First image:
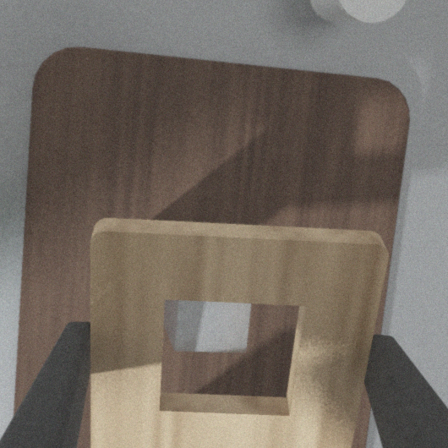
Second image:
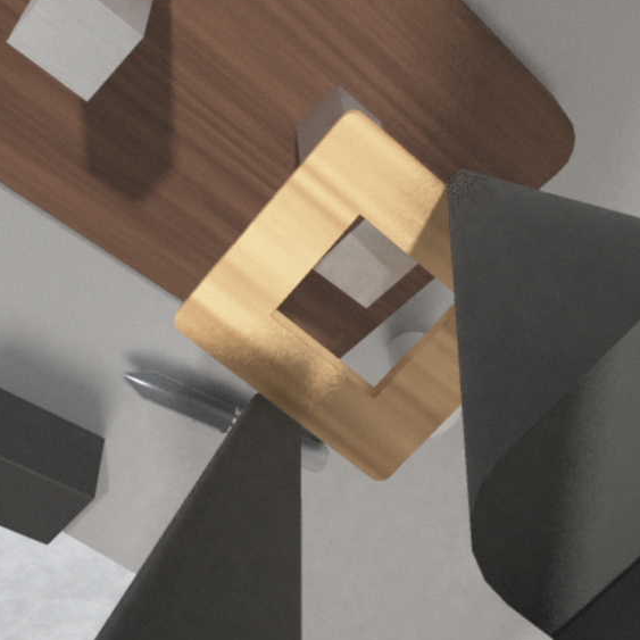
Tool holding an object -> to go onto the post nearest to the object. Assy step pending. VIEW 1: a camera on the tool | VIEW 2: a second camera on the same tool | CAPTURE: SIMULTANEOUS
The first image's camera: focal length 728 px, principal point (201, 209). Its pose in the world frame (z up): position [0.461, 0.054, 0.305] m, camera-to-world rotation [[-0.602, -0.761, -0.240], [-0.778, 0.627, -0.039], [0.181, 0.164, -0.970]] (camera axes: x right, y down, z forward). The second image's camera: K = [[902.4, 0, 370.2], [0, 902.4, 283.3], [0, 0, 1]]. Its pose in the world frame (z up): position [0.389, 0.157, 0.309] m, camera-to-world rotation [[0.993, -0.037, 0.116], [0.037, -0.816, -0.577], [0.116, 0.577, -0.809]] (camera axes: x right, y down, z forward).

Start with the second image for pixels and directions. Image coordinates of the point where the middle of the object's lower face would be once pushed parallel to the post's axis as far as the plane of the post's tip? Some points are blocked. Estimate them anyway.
(360, 262)

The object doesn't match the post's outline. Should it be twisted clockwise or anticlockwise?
clockwise

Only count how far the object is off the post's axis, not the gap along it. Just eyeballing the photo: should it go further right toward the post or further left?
It should go further right.

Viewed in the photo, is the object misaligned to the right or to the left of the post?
Left

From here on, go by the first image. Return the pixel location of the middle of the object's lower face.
(228, 343)

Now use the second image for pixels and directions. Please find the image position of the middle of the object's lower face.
(367, 299)

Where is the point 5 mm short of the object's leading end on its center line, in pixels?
(367, 309)

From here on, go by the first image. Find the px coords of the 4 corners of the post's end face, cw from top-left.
(180, 279), (253, 282), (245, 352), (174, 350)

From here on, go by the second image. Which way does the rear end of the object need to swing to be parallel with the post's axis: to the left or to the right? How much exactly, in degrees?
4° right

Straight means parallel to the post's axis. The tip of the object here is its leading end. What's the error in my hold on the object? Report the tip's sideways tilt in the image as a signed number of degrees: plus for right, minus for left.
4°

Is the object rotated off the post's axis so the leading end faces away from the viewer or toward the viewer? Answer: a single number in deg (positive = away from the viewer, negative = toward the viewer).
18

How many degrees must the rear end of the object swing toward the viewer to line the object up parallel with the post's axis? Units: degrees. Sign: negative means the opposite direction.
-18

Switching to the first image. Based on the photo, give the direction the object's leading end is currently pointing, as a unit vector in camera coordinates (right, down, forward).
[-0.01, -0.43, 0.90]

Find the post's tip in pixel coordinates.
(213, 316)

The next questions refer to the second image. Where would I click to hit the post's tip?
(366, 264)

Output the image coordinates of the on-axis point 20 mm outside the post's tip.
(379, 329)

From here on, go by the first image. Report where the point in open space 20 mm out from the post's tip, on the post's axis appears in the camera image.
(236, 351)

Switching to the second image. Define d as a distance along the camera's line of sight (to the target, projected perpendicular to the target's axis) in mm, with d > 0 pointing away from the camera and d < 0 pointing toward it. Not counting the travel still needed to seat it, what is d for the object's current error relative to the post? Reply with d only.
-1

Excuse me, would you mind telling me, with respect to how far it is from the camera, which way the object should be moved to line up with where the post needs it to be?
Farther from the camera

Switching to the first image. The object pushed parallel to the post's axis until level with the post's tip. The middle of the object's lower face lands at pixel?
(215, 322)

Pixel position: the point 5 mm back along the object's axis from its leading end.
(229, 359)
